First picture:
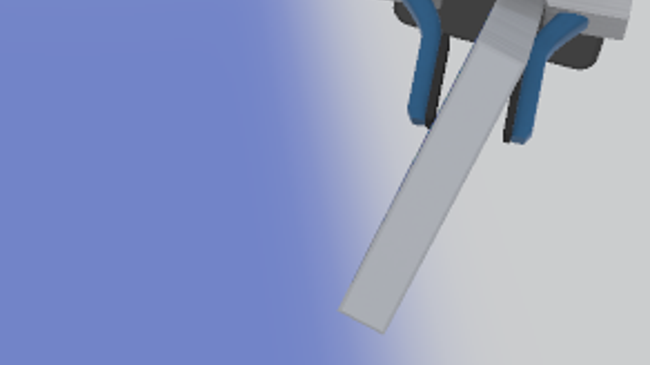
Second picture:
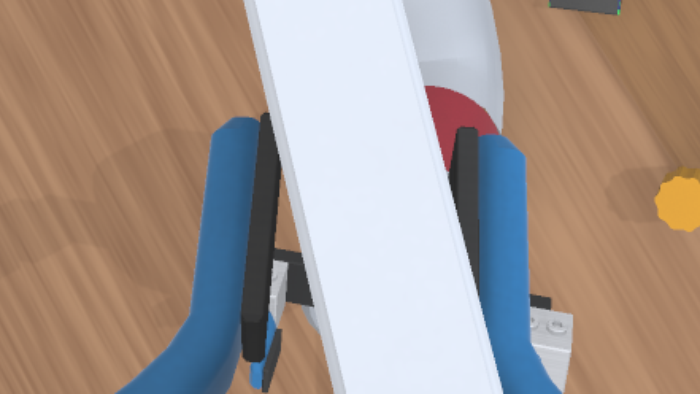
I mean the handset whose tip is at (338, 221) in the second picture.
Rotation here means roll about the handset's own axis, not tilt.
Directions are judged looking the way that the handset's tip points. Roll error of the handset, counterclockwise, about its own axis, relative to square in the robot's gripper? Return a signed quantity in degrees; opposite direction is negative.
17.2
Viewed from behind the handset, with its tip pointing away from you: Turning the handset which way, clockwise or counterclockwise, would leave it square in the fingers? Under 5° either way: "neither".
clockwise
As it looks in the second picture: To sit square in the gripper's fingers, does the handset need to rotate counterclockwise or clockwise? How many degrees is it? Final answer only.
17.2° clockwise
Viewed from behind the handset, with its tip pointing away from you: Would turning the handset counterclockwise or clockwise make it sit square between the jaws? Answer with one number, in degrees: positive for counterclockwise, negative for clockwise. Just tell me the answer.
-17.2
